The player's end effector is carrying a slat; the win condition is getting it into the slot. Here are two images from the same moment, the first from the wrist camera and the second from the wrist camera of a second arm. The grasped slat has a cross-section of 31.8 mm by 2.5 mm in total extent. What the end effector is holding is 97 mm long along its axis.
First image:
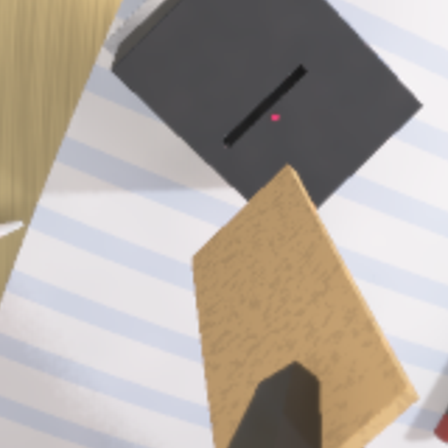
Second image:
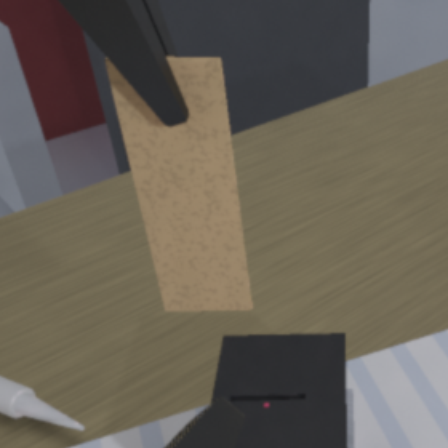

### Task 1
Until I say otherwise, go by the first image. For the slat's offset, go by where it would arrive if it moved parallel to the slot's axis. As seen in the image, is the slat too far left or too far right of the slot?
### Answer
Too far left
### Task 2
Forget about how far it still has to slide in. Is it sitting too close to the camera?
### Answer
No
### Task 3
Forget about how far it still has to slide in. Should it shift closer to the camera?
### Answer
Yes
